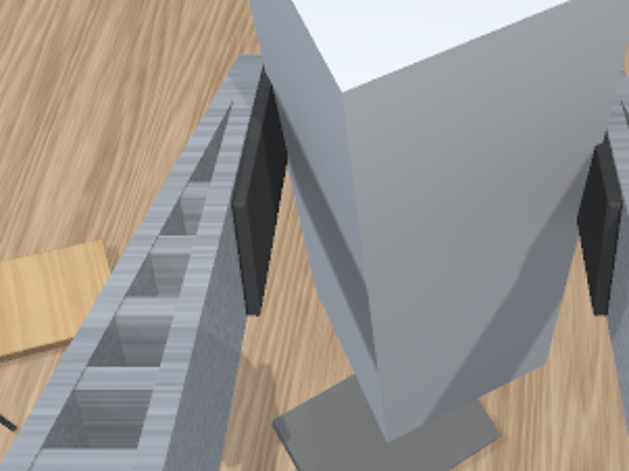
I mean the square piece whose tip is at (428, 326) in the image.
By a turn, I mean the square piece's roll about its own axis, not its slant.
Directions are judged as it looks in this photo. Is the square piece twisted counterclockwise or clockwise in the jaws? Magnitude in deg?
Counterclockwise, 26 deg
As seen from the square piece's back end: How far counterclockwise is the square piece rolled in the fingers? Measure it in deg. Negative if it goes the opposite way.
26
